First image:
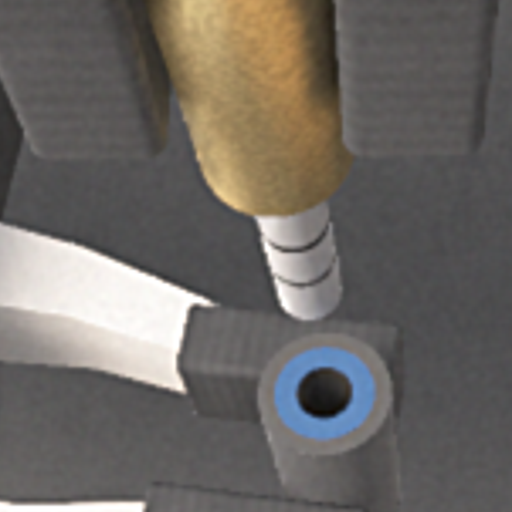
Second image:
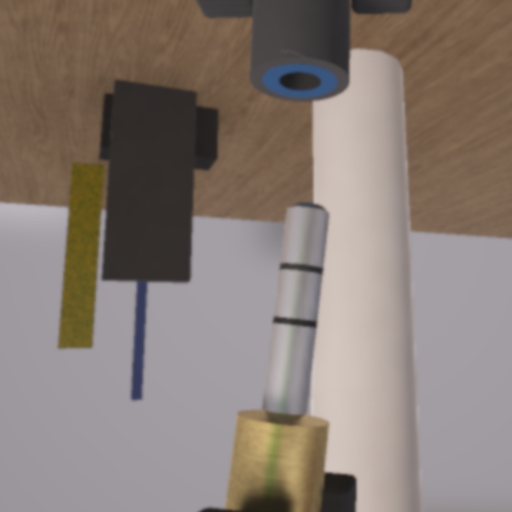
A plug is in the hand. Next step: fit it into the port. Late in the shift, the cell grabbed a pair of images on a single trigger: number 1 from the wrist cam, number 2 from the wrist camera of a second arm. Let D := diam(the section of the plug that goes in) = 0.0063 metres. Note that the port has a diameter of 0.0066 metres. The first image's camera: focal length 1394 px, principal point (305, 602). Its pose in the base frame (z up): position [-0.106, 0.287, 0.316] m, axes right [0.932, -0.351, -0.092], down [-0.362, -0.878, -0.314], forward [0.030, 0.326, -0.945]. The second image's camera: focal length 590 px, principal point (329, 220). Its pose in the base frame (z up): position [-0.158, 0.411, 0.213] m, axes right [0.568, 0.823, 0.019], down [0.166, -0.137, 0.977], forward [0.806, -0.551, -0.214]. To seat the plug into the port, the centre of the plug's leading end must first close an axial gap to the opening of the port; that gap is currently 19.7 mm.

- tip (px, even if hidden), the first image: (311, 294)
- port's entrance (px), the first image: (324, 393)
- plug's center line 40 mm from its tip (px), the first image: (261, 75)
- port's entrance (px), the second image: (300, 81)
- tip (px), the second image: (309, 205)
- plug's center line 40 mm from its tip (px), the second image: (274, 494)
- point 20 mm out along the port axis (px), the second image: (296, 207)
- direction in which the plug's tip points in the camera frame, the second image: [0.11, -0.98, 0.19]
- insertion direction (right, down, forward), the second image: [0.01, -0.98, 0.21]
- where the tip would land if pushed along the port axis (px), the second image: (311, 81)
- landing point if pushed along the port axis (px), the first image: (327, 378)

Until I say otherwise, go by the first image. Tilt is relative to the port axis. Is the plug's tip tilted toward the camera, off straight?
No.

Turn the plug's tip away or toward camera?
toward

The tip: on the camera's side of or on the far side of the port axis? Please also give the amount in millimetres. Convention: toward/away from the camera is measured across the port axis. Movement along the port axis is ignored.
far side, 2 mm

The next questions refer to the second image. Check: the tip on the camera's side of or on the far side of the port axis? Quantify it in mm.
0 mm
